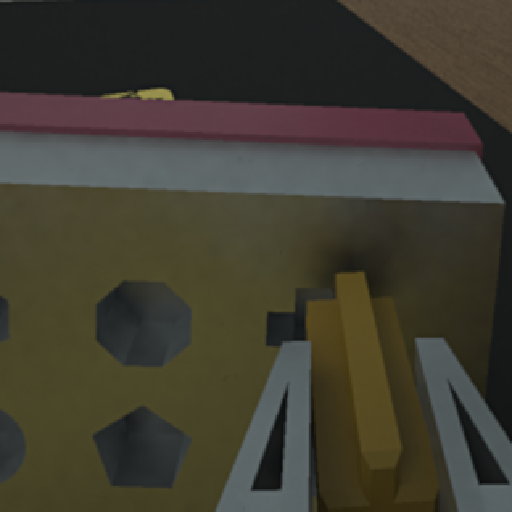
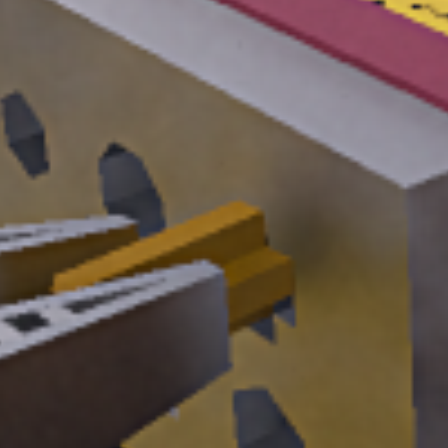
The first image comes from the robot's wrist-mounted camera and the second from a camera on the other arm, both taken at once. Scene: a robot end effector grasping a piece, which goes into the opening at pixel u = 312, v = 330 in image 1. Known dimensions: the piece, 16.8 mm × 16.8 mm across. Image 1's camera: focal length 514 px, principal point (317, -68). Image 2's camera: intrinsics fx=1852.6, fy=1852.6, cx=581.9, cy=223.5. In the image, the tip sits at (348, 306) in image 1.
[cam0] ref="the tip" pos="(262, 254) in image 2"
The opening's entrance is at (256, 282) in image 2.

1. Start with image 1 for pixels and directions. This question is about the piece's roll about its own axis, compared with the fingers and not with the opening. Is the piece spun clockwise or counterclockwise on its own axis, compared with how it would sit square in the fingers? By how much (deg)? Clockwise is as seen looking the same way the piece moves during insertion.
Clockwise, 2°

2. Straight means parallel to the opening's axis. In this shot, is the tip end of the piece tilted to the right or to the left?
It's tilted to the left.

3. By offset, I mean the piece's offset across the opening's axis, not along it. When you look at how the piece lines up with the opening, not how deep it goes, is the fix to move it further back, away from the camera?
Yes

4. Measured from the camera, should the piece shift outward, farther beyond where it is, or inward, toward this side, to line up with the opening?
Outward
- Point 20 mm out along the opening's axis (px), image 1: (312, 437)
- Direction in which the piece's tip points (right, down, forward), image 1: [-0.07, -0.12, 0.99]
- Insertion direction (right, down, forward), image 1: [-0.01, -0.12, 0.99]
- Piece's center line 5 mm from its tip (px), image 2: (234, 267)
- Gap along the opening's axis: 3.0 mm
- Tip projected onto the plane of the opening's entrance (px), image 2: (279, 248)
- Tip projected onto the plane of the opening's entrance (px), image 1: (347, 294)

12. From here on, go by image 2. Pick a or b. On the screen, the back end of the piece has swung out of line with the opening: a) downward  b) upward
a

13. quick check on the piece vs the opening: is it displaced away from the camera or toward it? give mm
toward the camera, 10.3 mm
